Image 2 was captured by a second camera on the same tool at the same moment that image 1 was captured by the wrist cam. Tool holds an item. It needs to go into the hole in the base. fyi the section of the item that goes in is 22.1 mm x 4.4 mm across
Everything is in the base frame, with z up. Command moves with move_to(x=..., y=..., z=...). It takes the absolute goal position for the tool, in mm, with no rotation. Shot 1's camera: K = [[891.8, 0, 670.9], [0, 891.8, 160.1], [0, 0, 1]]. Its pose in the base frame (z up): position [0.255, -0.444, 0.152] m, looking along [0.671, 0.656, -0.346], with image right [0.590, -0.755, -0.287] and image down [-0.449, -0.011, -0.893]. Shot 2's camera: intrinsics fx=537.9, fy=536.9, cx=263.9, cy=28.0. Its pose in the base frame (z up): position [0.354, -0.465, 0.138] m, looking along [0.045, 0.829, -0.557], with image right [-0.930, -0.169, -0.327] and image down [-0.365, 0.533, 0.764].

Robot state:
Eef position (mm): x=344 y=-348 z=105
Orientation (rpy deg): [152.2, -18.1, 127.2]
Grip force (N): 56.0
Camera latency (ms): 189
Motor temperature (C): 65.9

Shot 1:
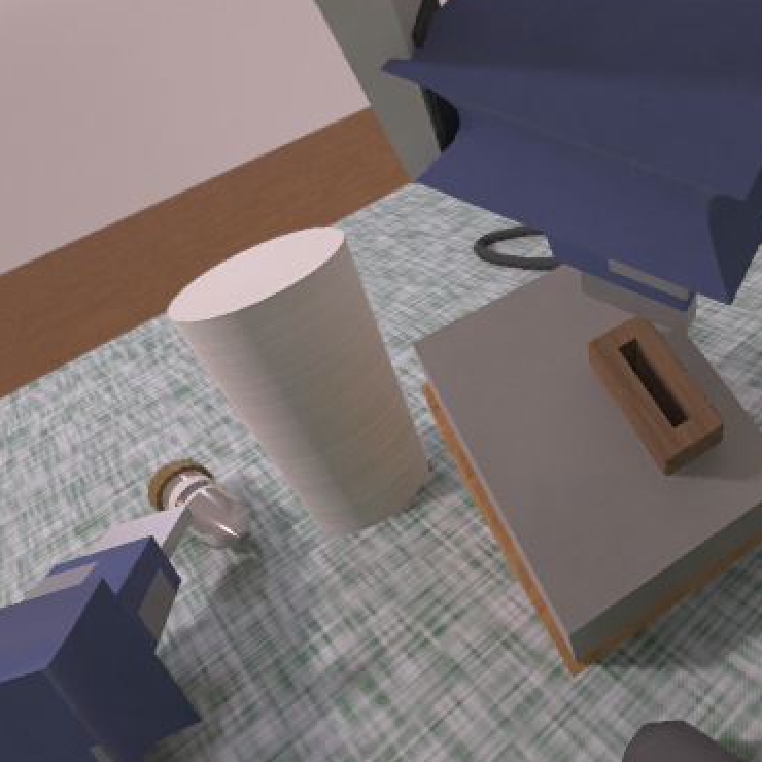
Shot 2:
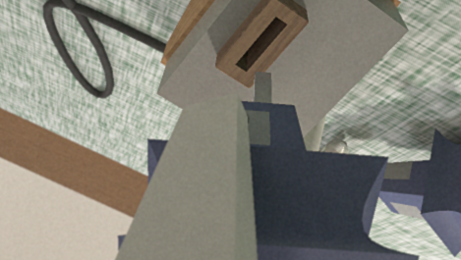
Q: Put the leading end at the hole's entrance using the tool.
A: move_to(x=351, y=-336, z=79)

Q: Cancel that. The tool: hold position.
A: move_to(x=344, y=-348, z=105)
